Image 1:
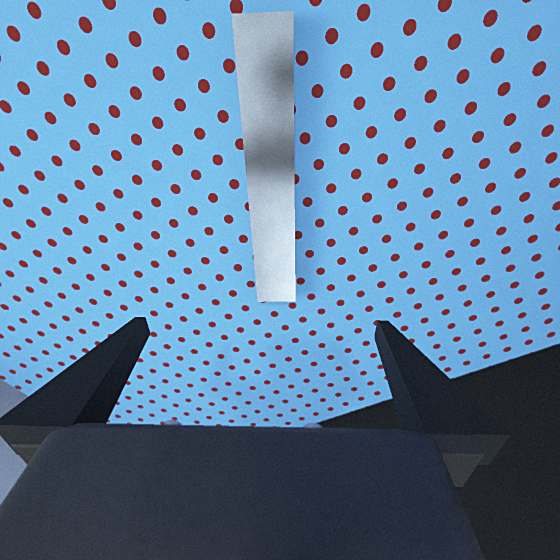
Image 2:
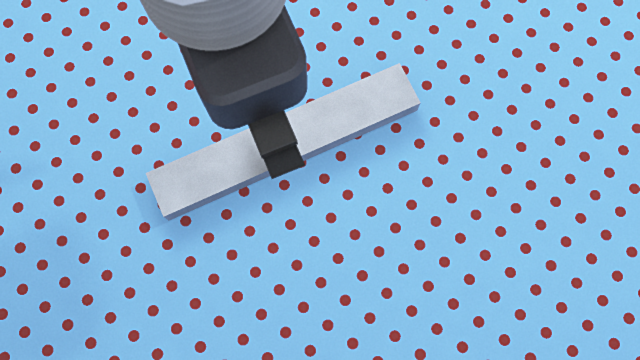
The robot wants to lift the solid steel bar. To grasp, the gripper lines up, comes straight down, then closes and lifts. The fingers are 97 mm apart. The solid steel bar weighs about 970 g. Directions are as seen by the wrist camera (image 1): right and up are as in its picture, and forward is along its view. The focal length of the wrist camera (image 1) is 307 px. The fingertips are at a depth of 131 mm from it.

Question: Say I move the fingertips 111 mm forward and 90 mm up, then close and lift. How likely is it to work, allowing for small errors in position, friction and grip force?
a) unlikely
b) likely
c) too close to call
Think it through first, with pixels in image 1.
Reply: Open fingertips: (208, 190) and (331, 190)
Their height above the table: 6 mm
Way in: clear.
The fingers overlap it by 11 mm from their tips.
Width at the pads: 35 mm
Once gripped, the pads press on it head-on.
Weight: about 970 g
Center of mass: (271, 188), 2 mm horizontally from the middle of where it's gripped
The pads can hold that.
Answer: b
